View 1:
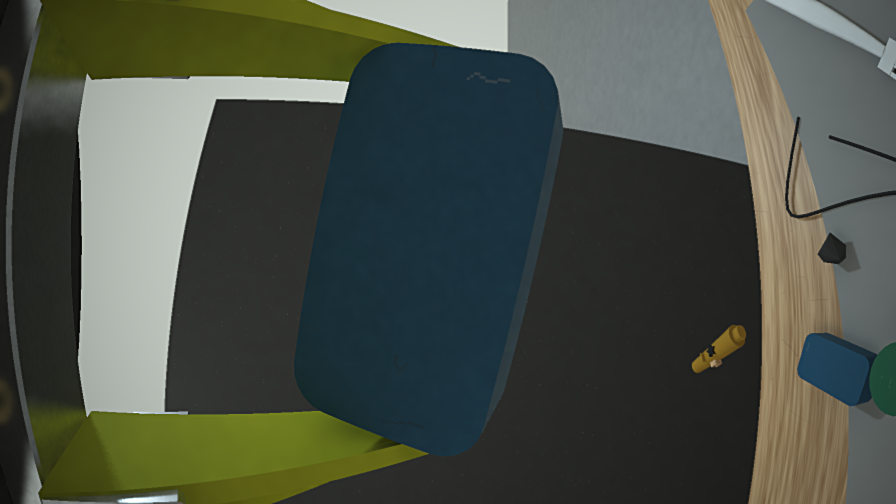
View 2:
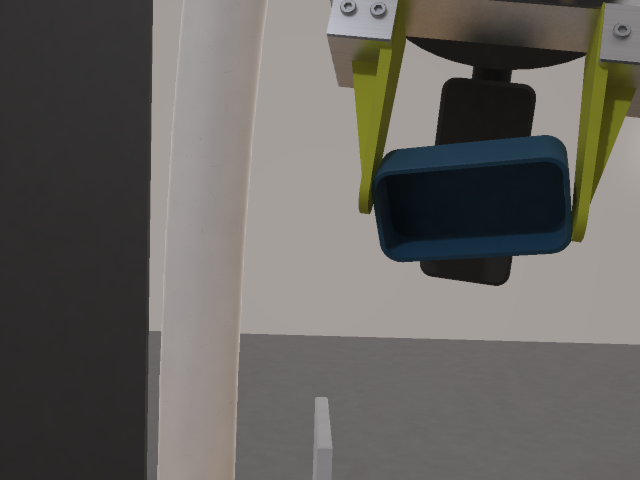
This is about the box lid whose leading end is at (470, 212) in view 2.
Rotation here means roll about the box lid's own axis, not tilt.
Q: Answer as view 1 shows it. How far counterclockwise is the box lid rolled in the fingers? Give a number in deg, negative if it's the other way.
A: -13
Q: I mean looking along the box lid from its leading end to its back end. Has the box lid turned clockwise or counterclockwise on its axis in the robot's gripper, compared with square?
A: counterclockwise
